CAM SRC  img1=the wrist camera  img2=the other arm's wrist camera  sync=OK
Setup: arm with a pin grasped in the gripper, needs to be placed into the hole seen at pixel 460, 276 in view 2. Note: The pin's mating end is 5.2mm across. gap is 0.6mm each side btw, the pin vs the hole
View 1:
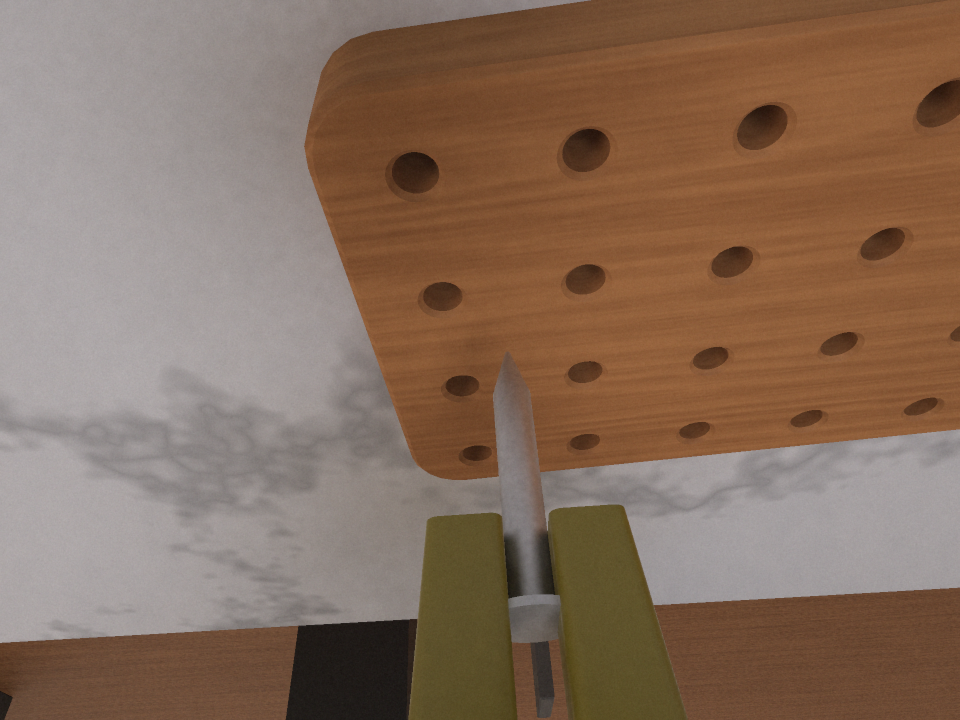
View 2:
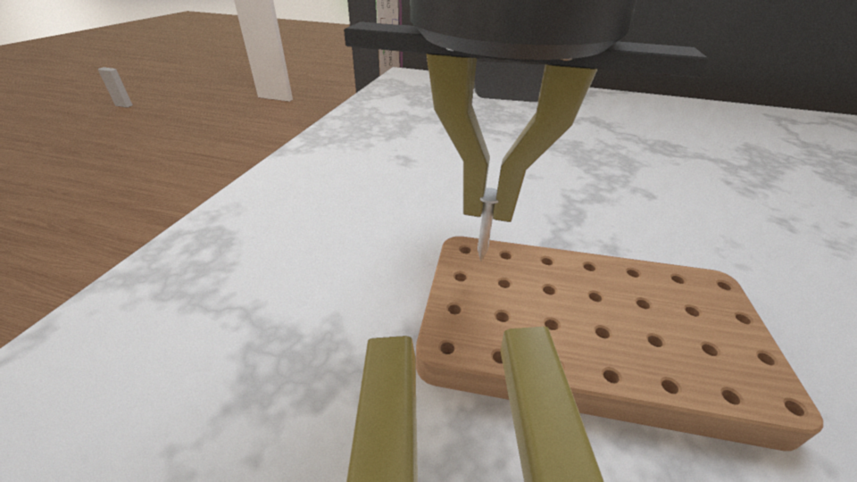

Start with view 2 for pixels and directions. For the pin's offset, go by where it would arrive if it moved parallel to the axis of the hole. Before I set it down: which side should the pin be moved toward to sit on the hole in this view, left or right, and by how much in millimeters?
Left, 9 millimeters
